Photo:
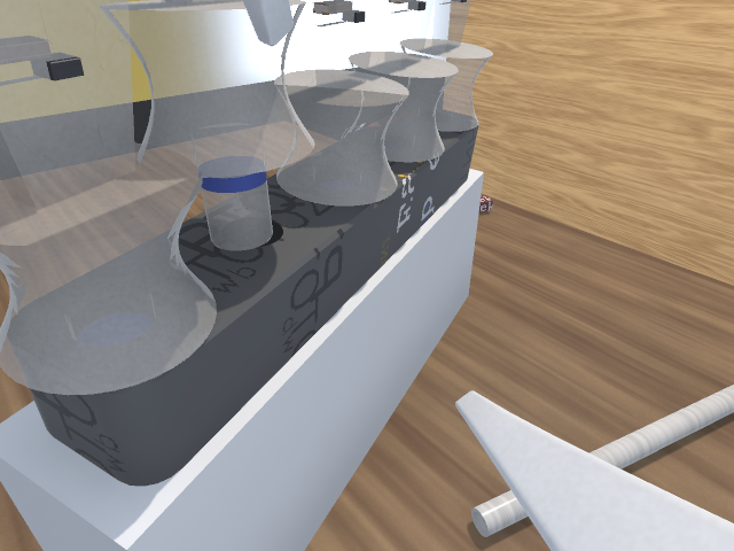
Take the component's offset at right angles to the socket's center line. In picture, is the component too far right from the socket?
No
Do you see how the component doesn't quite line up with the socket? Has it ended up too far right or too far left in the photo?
It's ended up too far left.
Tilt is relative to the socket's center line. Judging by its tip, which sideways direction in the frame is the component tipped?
Right
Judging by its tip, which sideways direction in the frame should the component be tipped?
Left
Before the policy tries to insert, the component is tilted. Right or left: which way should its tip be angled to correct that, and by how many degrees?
Left, 4.3 degrees
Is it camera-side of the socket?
Yes.
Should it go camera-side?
No.
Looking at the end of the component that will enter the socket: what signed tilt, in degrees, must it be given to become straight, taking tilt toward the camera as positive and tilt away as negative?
-4.1°
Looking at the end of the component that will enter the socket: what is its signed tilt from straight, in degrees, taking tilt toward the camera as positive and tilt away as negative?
4.1°
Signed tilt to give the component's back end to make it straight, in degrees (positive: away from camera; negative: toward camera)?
-4.1°
